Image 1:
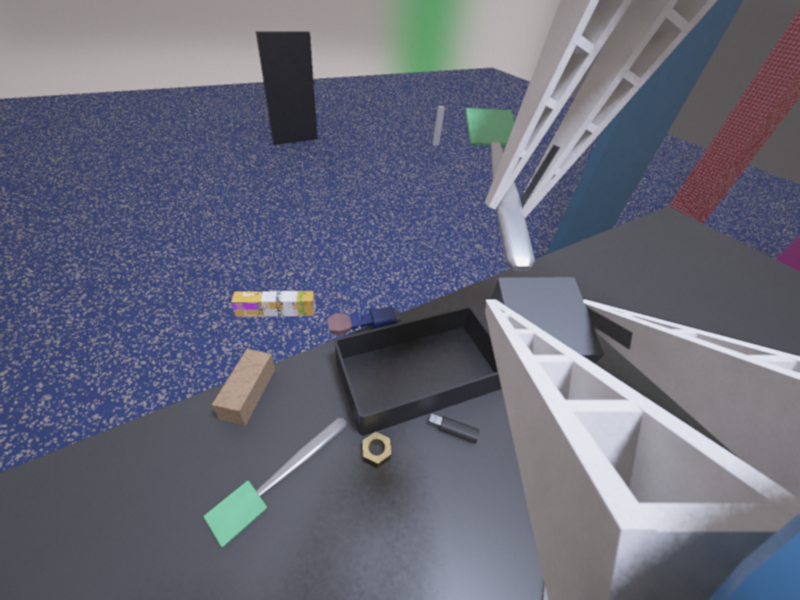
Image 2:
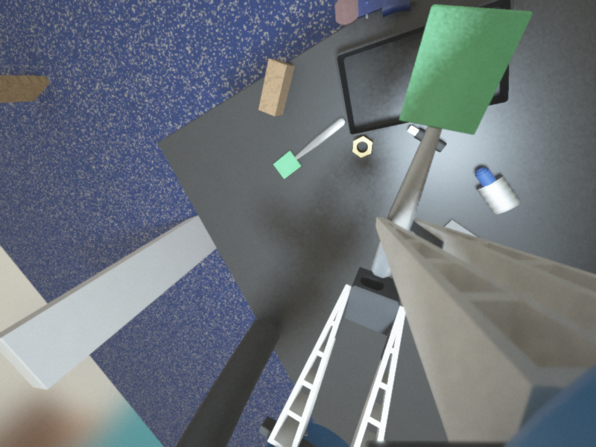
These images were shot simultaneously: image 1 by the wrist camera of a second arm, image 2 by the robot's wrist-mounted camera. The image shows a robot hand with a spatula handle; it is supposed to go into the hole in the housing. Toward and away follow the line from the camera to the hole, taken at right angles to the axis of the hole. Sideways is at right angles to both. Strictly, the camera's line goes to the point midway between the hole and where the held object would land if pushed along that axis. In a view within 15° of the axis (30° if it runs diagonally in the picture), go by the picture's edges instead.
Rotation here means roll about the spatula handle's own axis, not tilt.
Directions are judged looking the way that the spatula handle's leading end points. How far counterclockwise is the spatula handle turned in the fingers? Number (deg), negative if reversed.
-25
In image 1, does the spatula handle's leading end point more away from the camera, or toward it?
toward
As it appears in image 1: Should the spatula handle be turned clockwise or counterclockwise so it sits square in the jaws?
clockwise
